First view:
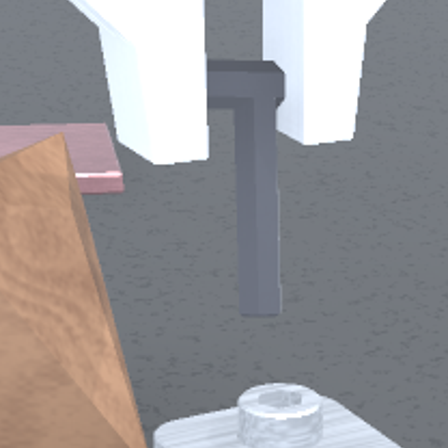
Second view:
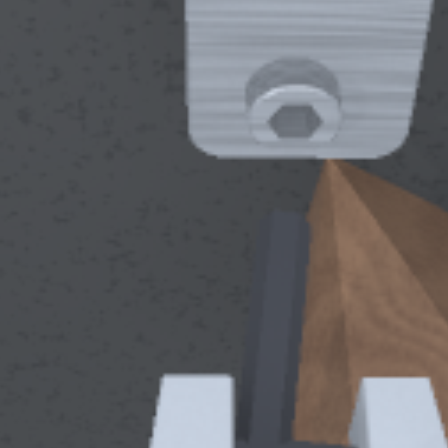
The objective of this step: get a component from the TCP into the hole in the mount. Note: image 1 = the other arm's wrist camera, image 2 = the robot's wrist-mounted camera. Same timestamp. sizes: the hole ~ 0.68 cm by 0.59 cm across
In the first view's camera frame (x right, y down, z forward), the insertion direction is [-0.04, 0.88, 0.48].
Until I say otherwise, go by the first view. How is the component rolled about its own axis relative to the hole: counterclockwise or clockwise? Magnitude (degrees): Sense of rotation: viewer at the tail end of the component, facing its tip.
clockwise, 1°

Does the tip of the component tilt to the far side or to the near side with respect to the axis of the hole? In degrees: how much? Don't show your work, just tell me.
near side, 16°

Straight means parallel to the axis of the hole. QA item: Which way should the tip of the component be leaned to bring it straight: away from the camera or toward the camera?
The tip should be leaned 16° away from the camera.

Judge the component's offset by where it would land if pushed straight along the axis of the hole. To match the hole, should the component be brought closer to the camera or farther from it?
Closer

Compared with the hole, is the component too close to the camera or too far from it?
Too far
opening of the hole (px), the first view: (280, 398)
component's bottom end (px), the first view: (260, 315)
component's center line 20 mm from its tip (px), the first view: (256, 166)
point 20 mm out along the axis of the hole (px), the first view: (279, 257)
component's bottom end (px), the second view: (285, 220)
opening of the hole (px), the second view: (295, 122)
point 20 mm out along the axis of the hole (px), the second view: (305, 246)
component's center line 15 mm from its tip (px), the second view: (274, 334)
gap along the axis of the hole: 9.1 mm
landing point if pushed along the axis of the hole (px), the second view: (281, 167)
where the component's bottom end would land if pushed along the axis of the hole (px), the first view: (261, 377)

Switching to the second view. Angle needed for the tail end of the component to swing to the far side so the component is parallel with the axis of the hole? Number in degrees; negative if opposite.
-14
